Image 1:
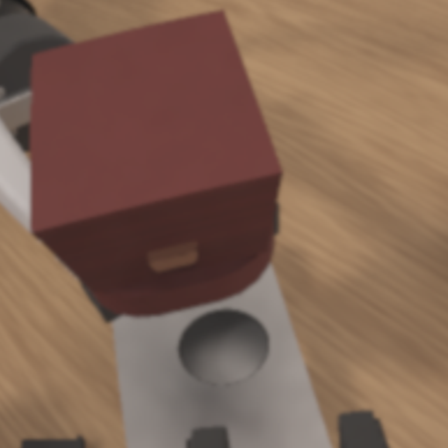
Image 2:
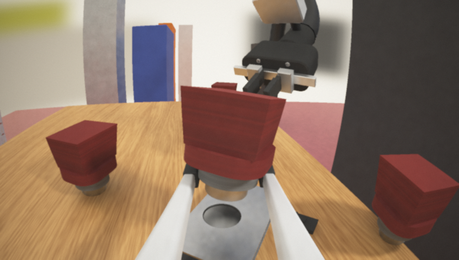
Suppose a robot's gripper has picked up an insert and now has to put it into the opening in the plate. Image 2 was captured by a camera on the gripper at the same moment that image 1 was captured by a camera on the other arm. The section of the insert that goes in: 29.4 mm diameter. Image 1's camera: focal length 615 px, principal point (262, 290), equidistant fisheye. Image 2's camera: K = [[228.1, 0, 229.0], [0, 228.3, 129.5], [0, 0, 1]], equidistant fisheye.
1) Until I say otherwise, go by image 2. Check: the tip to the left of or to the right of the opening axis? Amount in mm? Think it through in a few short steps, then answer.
Tip at (225, 191), opening at (222, 215)
Gap along the axis ≈ 32.2 mm
Pushed straight in, it lands at (224, 225)
Its miss has a component of 3.0 px to the right
Scale that way ≈ 1.28 px/mm
Offset = 3.0 / 1.28 = 2.3 mm
=> Right, 2.3 mm
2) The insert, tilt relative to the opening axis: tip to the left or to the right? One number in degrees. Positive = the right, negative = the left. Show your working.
Tip at (225, 191)
50 mm back along its center line: (236, 119)
If it were straight, that would be at (228, 121)
The difference has a component of 8.7 px to the right
At about 1.64 px/mm, that's 8.7 / 1.64 = 5.3 mm
Its rear end leans asin(5.3 / 50) = 6° that way, so its tip points to the left
=> -6
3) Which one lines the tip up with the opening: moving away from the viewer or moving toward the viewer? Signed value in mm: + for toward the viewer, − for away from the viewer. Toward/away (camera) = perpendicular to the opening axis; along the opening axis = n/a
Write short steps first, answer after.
Image 2: tip at (225, 191), opening at (222, 215)
Image 1: tip at (184, 263), opening at (223, 345)
Let g be the gap along the axis, d the offset away from image 2's camera, and s the offset to the right in image 2
s ≈ 2.4 mm
In image 2 it looks 16.4 mm out along the axis: 0.76 g + 0.65 d - 0.01 s = 16.4
In image 1 it looks 26.6 mm out along the axis: 0.57 g - 0.74 d - 0.36 s = 26.6
Solving: g = 32.2 mm, d = -12.3 mm
=> -12.3
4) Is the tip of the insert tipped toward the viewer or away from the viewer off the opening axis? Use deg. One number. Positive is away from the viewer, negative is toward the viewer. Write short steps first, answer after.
If it were straight, the insert would be seen about 55° from end-on
It's seen about 63° from end-on
Its rear end leans 63 - 55 = 8° away from the viewer, so its tip points toward the viewer
=> -8
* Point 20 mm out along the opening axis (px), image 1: (217, 309)
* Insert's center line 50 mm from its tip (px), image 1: (152, 153)
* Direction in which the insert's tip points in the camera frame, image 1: [0.05, 0.49, 0.87]
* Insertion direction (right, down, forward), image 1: [0.04, 0.63, 0.77]
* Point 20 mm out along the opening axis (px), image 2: (222, 195)
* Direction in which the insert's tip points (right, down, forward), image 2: [-0.14, 0.97, 0.20]
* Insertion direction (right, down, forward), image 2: [-0.03, 0.94, 0.33]
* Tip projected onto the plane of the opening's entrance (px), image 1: (198, 325)
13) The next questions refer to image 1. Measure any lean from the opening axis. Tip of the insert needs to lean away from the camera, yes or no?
No
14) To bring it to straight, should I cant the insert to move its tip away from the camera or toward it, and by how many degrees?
Tip toward the camera, 9°
